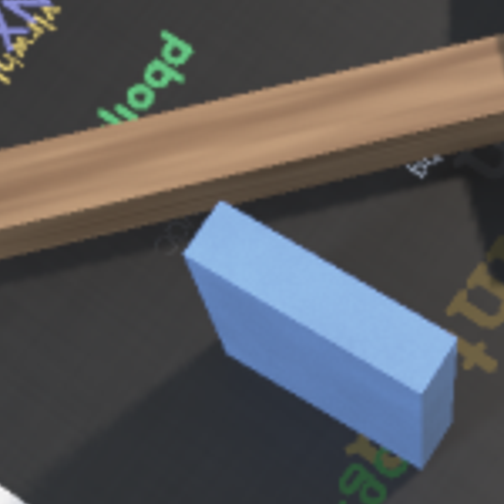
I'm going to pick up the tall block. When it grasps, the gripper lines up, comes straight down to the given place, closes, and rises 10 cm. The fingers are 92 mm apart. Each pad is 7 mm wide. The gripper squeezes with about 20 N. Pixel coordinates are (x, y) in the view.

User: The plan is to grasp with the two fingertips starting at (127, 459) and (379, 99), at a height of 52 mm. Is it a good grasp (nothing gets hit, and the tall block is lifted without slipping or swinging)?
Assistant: Yes.
